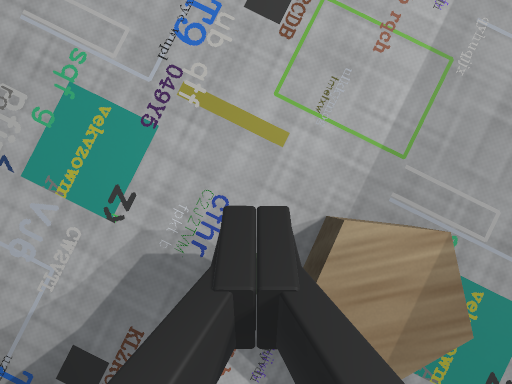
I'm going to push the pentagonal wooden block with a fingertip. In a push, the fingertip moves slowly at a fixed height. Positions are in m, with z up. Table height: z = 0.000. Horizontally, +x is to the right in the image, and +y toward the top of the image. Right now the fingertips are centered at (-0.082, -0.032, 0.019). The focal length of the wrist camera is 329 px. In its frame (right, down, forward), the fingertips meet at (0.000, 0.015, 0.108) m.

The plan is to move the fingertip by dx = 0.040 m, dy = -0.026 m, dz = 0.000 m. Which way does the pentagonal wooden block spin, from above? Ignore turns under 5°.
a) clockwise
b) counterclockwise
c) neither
b

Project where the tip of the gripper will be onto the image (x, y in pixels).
(378, 316)

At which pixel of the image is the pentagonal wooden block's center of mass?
(374, 288)
